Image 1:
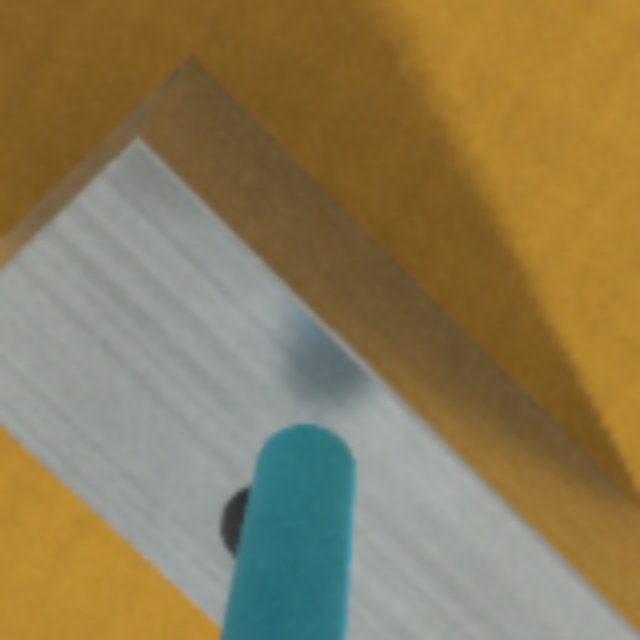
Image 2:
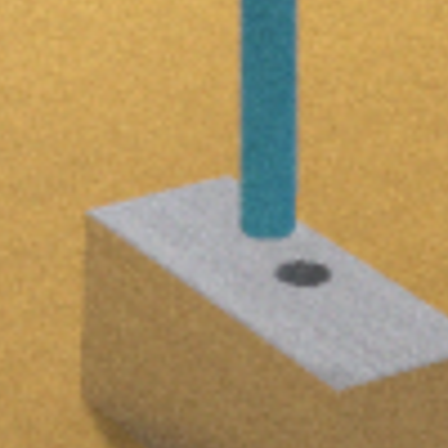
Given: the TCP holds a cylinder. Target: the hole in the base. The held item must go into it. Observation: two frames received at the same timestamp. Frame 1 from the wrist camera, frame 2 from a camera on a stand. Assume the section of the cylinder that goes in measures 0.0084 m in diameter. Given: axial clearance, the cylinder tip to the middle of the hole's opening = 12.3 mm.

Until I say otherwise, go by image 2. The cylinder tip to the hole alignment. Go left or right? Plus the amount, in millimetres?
5.8 mm right
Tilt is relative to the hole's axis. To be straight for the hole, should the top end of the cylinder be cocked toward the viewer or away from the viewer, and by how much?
Away from the viewer, 4°
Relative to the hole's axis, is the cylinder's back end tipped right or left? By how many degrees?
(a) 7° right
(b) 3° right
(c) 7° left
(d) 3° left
d
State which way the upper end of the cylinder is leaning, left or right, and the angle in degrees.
Left, 3 degrees
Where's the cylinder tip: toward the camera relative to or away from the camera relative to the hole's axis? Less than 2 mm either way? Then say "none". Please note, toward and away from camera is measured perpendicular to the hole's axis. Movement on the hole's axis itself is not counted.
toward
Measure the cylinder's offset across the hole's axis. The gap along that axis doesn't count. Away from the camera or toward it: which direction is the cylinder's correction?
Away from the camera.
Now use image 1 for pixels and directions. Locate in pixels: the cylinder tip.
(305, 472)
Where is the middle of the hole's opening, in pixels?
(269, 528)
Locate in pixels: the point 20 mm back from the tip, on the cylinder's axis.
(294, 557)
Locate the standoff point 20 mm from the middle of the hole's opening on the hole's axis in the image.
(245, 628)
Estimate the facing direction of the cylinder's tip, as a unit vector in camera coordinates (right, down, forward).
[-0.04, -0.31, 0.95]
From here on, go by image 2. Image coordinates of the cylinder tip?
(268, 226)
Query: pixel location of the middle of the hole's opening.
(303, 273)
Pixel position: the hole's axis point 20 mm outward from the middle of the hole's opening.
(311, 154)
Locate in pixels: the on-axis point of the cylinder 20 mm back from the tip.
(268, 106)
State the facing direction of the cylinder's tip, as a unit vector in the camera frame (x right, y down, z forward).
[0.07, 0.81, 0.58]
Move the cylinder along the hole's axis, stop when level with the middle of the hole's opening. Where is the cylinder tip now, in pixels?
(263, 300)
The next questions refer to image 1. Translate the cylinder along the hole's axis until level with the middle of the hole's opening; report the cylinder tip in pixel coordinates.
(317, 418)
